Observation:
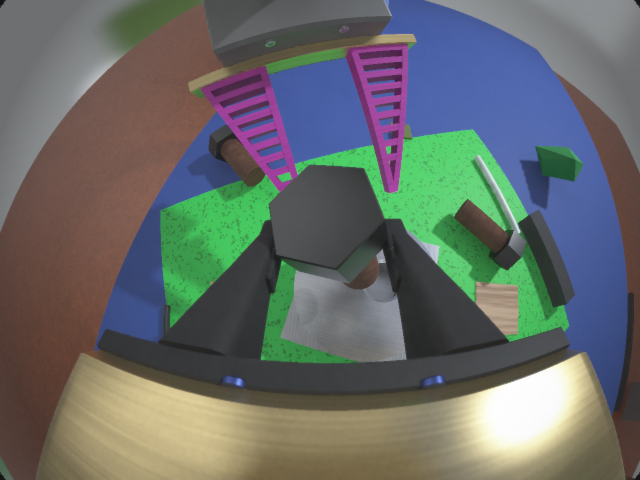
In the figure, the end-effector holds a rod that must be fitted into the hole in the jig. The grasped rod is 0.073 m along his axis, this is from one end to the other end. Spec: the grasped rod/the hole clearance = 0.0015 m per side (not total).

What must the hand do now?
Tilt the rod's rear end 11° right, pivoting on its leading end. Shift the rod 18 mm right and 1 mm toward the bottom of the picture. Then slide it straight in.
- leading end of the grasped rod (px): (358, 269)
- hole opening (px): (383, 280)
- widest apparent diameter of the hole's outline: 38 px
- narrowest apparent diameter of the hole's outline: 37 px
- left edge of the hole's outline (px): (364, 281)
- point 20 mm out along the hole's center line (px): (388, 273)
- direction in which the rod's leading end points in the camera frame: [0.30, 0.36, 0.88]
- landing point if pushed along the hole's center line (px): (357, 280)
